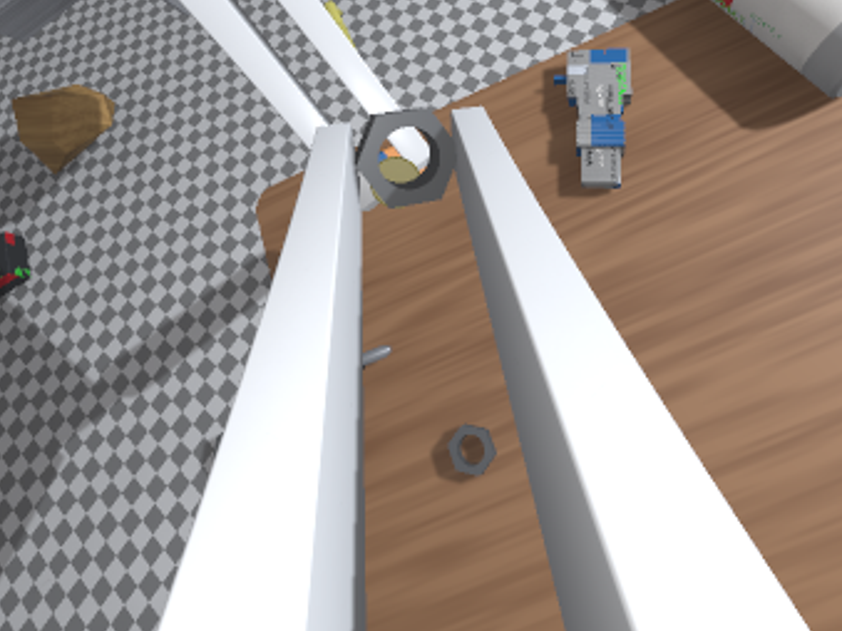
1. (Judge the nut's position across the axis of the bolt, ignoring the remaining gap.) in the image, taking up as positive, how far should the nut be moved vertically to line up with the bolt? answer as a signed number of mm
-6.5 mm

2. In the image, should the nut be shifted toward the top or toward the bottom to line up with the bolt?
Toward the bottom

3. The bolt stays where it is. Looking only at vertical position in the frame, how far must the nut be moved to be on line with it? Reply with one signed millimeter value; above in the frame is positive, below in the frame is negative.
-6.5 mm

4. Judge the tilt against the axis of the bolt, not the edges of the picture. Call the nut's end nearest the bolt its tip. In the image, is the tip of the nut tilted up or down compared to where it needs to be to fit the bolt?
up

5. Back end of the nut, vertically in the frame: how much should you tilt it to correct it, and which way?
6.2°, up

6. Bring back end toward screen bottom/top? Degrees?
Toward screen top, 6.2°

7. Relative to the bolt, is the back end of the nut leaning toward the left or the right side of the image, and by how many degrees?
Toward the right side, 10.2 degrees

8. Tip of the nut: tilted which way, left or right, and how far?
10.2° to the left

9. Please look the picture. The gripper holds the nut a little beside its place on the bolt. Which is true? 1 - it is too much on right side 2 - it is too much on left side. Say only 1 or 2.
1

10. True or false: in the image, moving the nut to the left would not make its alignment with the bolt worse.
True

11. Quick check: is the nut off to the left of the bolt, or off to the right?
It's off to the right.
